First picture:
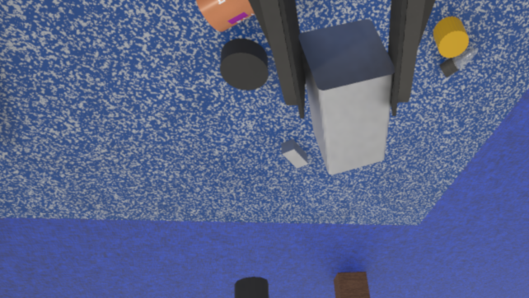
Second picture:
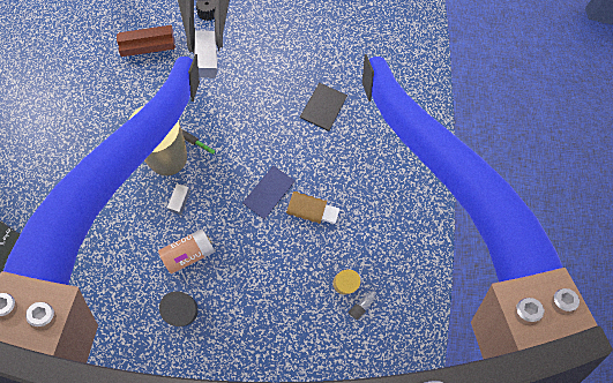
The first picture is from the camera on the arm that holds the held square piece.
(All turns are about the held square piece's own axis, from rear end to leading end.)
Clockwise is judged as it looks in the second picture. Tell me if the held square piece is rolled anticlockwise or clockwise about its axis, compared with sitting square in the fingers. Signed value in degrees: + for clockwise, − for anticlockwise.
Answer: 16.1
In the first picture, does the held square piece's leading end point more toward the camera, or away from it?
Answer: Away
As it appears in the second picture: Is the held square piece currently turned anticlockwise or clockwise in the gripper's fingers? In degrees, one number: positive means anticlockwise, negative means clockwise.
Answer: -16.1
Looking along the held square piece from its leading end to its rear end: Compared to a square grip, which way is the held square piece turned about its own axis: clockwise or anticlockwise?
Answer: Clockwise
